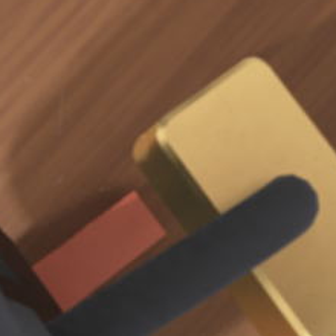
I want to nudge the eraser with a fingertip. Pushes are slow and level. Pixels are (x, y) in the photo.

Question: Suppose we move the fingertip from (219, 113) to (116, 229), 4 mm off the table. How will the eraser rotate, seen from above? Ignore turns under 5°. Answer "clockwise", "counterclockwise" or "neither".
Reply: neither
